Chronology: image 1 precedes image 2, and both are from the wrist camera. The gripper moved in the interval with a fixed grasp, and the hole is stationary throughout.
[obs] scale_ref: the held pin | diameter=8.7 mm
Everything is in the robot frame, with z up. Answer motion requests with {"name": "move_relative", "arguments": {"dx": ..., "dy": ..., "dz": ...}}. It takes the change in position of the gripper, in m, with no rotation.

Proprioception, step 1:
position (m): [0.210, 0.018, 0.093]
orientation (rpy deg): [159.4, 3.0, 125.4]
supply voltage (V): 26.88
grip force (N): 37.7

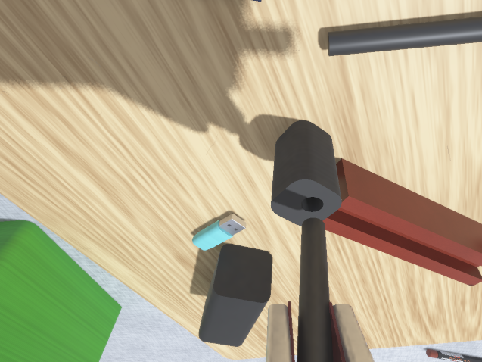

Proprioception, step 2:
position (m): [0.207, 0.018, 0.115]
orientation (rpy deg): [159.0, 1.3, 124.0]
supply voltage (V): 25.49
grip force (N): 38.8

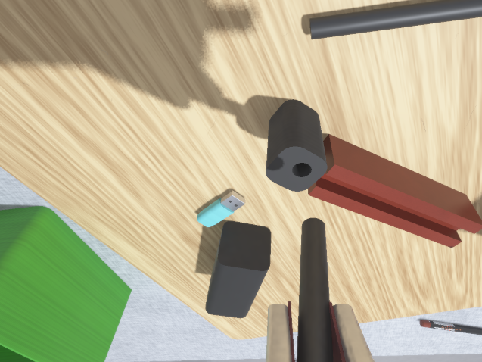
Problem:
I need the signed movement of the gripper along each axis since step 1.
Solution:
[-0.003, 0.000, 0.022]
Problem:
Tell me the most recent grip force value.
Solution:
38.8 N
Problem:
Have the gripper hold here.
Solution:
{"name": "move_relative", "arguments": {"dx": 0.000, "dy": 0.000, "dz": 0.000}}
